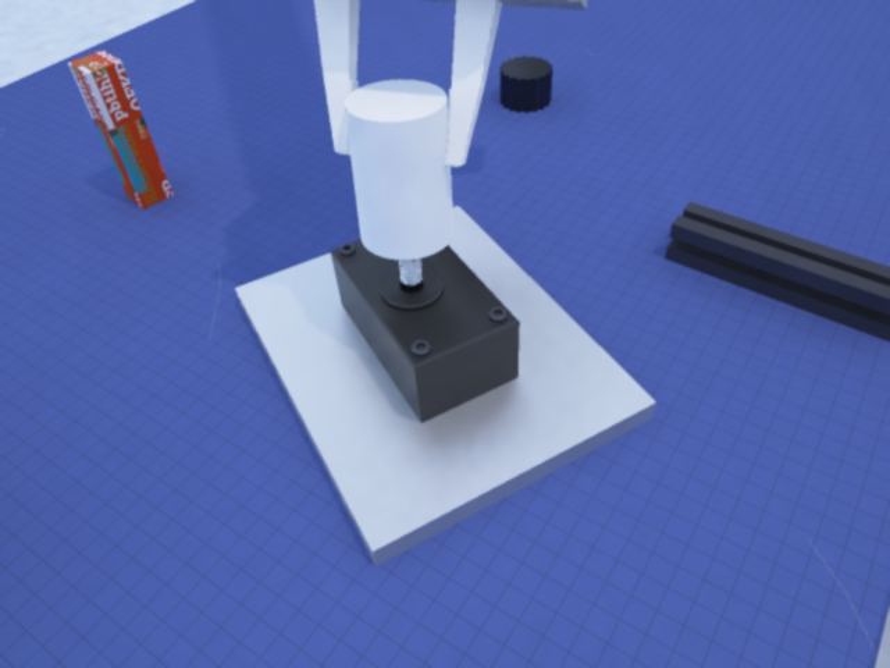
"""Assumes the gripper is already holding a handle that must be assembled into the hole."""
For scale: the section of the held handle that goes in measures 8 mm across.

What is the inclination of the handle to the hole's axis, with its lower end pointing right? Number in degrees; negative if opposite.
-1
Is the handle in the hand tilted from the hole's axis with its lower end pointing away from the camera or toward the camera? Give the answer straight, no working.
Toward
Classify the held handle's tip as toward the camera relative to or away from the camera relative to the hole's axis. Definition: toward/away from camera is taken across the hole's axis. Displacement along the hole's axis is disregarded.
Away
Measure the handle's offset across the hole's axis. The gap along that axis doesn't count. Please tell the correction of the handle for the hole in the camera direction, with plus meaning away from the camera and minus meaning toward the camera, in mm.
-1.7 mm
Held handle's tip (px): (411,278)
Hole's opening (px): (411,284)
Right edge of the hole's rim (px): (423,283)
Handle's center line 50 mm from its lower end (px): (400,152)
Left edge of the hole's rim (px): (400,285)
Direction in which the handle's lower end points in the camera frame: [0.03, 0.76, 0.65]
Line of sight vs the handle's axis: 53°
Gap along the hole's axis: 1.4 mm
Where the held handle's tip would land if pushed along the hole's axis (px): (411,281)
